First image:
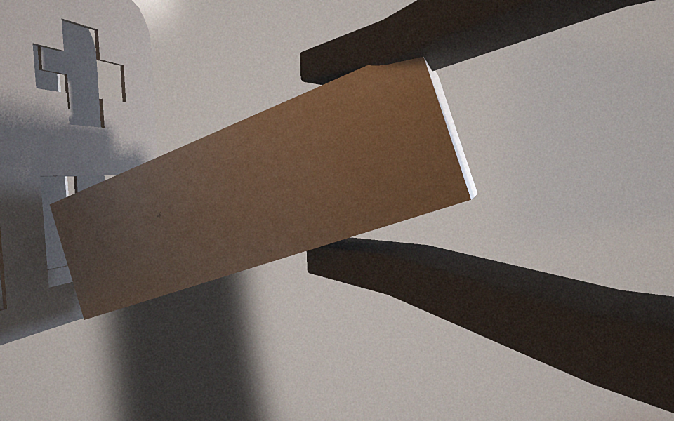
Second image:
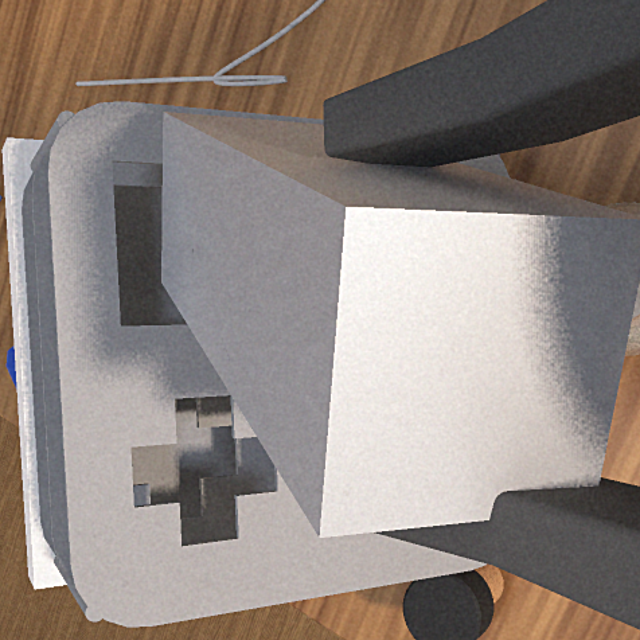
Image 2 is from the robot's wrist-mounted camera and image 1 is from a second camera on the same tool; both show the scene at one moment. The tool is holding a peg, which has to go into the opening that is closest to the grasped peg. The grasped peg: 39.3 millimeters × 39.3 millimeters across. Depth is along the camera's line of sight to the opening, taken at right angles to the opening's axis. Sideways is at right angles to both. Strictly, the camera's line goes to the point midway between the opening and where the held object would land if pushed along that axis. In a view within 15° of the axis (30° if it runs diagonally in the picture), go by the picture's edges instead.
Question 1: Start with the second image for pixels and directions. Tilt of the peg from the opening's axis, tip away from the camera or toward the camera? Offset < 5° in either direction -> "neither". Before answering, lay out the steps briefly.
Tip at (245, 203)
50 mm back along its center line: (304, 246)
If it were straight, that would be at (328, 166)
The difference has a component of 46.3 px toward the camera
At about 4.73 px/mm, that's 46.3 / 4.73 = 9.8 mm
Its rear end leans asin(9.8 / 50) = 11° that way, so its tip points away from the camera
Answer: Away

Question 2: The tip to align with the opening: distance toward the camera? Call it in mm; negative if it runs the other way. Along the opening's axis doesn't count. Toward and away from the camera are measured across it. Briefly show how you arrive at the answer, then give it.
The second image: tip at (245, 203), opening at (197, 245)
The first image: tip at (113, 252), opening at (94, 226)
Let g be the gap along the axis, d the offset away from the second image's camera, and s the offset downward in the second image
s ≈ -5.1 mm
In the second image it looks 14.4 mm out along the axis: 0.29 g + 0.96 d + 0.04 s = 14.4
In the first image it looks 6.6 mm out along the axis: 0.63 g - 0.67 d - 0.39 s = 6.6
Solving: g = 17.8 mm, d = 9.8 mm
Answer: +9.8

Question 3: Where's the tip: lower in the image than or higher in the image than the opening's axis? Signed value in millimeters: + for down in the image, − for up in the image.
-5.1

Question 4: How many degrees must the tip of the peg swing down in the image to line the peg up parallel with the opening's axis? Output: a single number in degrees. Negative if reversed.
+14
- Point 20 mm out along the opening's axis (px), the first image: (132, 227)
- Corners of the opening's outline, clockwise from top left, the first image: (40, 175), (132, 174), (138, 267), (49, 288)
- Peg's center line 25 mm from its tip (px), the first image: (166, 233)
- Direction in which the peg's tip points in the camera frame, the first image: [-0.90, 0.30, 0.33]
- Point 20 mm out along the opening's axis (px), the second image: (220, 237)
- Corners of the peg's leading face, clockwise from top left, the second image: (163, 111), (328, 124), (317, 283), (161, 282)
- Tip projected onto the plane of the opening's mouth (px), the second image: (223, 213)
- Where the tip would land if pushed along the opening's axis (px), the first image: (79, 250)

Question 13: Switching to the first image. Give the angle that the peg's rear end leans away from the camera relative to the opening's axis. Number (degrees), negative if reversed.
+2

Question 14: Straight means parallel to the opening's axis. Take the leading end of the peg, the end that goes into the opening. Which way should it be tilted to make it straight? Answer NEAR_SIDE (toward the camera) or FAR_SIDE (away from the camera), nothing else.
FAR_SIDE
